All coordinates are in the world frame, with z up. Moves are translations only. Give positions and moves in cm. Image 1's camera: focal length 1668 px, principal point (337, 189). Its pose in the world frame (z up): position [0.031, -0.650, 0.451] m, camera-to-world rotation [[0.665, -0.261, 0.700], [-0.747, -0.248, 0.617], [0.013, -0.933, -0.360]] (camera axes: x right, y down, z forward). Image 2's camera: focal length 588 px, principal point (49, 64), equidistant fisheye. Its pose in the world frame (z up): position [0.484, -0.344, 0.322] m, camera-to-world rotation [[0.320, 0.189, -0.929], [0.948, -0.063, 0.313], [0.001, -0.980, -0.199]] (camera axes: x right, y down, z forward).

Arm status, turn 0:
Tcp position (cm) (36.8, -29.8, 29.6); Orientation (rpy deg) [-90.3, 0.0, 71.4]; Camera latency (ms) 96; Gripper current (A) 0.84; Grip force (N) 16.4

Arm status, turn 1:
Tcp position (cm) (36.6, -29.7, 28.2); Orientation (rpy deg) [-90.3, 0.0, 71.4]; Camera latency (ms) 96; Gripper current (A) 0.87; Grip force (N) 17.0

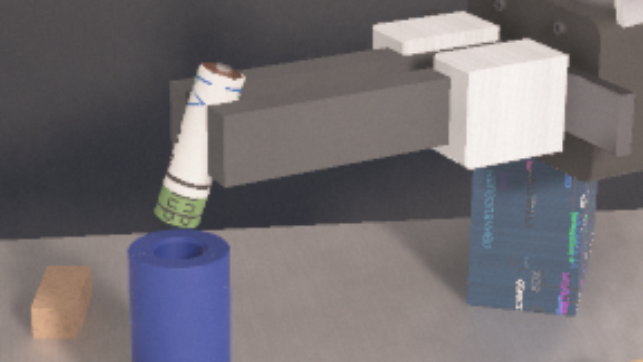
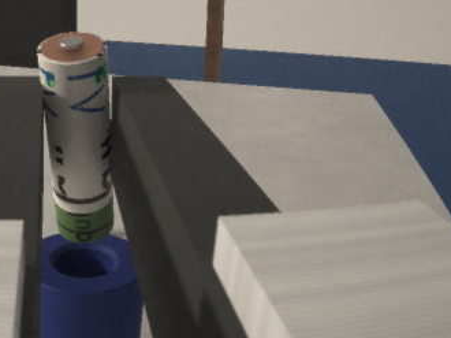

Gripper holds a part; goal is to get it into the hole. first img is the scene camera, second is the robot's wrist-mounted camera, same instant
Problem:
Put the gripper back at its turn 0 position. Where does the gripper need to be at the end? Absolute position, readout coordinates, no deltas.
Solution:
(36.8, -29.8, 29.6)
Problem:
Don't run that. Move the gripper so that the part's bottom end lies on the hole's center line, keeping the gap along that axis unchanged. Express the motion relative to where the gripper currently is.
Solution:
(0.1, 0.0, 0.0)
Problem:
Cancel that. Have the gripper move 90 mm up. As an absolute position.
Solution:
(36.6, -29.7, 37.2)
